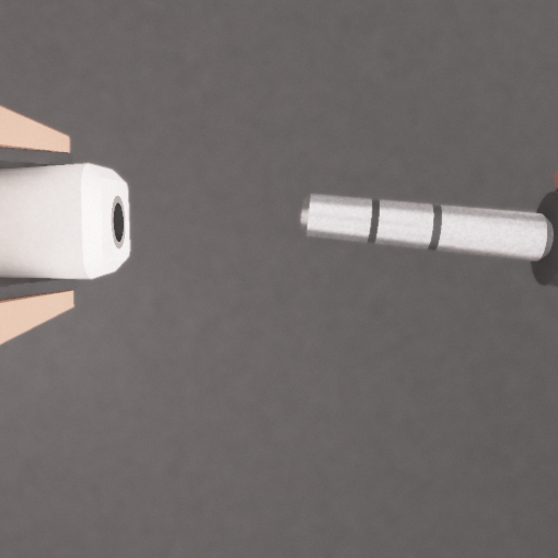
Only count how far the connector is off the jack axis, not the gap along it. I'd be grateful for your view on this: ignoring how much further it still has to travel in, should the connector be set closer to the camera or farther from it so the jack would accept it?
farther
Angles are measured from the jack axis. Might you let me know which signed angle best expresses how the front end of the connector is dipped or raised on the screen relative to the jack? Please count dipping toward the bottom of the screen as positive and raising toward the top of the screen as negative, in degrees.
-8°
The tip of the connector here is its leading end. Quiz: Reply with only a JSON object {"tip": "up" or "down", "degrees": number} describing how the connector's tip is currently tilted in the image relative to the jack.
{"tip": "up", "degrees": 8}
